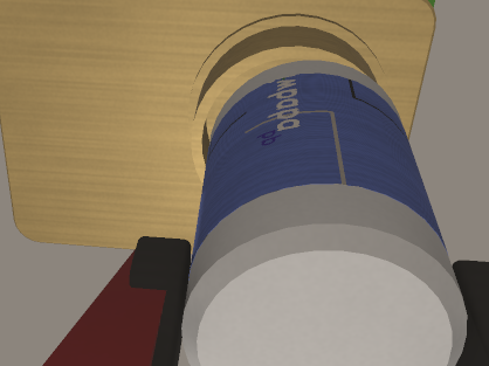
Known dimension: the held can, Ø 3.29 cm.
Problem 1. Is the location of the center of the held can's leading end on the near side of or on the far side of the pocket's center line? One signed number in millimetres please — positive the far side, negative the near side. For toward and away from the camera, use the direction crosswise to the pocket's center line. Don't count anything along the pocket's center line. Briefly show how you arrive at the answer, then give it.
Leading end at (303, 148), pocket at (288, 145)
Gap along the axis ≈ 22.7 mm
Pushed straight in, it lands at (299, 100)
Its miss has a component of 43.2 px to the near side
Scale that way ≈ 4.58 px/mm
Offset = 43.2 / 4.58 = 9.4 mm
=> -9.4

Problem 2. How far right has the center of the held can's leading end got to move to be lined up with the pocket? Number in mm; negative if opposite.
-2.8

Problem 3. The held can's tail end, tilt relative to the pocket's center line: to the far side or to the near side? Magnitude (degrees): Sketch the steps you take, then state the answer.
Leading end at (303, 148)
50 mm back along its center line: (320, 346)
If it were straight, that would be at (322, 333)
The difference has a component of 12.9 px to the far side
At about 6.54 px/mm, that's 12.9 / 6.54 = 2.0 mm
Its tail end leans asin(2.0 / 50) = 2° that way, so its leading end points to the near side
=> 2° to the far side

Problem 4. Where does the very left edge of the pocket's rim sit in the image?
(202, 154)

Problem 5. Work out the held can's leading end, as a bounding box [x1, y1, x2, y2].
[221, 68, 389, 218]

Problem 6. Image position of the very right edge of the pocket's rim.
(378, 135)

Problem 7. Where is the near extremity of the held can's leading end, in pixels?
(298, 68)
